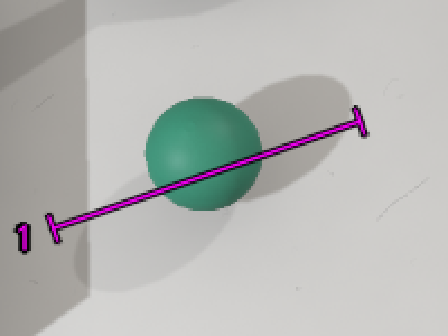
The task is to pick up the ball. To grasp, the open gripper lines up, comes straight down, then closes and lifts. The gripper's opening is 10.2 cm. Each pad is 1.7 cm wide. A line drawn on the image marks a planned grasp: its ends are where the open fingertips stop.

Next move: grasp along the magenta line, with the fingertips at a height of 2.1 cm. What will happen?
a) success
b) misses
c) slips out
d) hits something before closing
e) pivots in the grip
a
